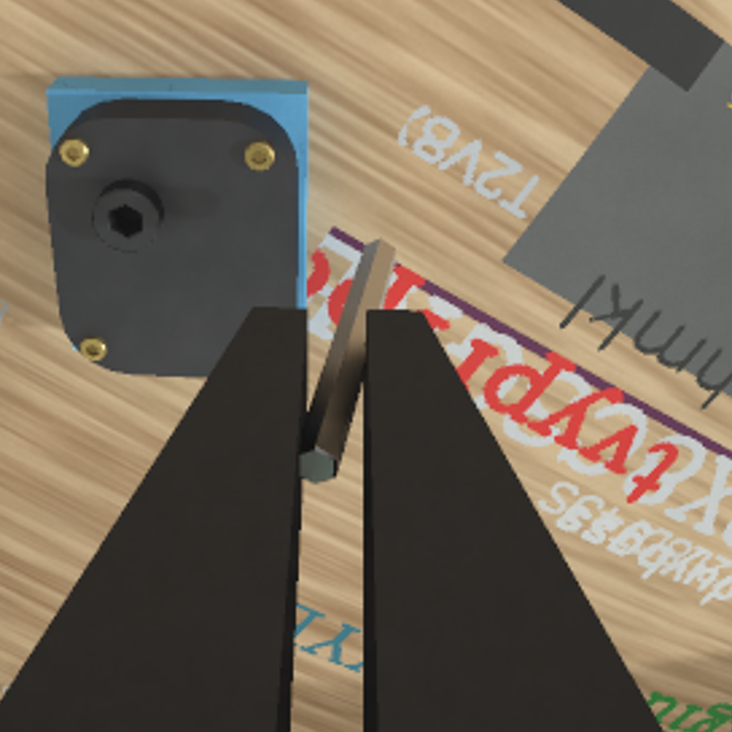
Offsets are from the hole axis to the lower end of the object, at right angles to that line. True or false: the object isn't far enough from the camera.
True
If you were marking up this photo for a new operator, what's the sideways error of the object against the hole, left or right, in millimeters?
Right, 38.0 mm
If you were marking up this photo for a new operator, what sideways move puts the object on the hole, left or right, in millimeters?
Left, 38.0 mm
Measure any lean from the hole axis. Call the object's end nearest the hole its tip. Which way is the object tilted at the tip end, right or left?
Right
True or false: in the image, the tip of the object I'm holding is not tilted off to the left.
True
